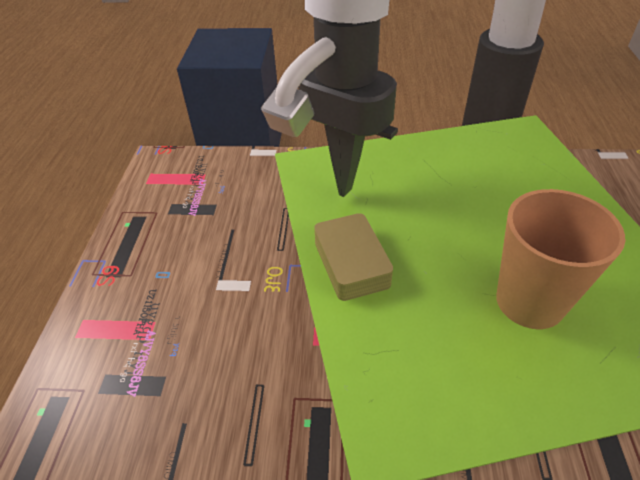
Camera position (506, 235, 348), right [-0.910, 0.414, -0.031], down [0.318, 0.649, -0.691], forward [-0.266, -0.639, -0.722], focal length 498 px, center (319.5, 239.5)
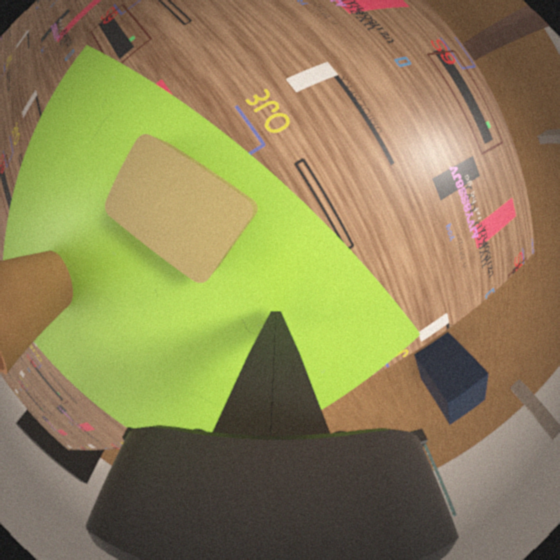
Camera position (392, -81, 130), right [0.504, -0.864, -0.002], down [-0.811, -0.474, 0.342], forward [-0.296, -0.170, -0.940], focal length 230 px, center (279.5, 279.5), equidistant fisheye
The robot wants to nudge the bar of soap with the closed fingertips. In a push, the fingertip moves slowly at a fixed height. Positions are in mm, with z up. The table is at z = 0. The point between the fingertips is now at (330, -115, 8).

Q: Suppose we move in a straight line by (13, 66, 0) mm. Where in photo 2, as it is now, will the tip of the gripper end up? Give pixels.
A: (188, 251)

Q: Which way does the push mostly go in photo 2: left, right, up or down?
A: left

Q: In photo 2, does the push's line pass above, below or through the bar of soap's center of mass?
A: Below it

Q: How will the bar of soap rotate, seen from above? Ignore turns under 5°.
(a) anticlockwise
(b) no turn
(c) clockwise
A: c

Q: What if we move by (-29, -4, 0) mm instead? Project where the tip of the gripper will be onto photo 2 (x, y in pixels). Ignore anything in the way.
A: (260, 356)

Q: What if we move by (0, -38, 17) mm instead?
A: (331, 362)

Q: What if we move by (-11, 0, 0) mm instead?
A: (267, 333)

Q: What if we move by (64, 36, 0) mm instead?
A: (277, 194)
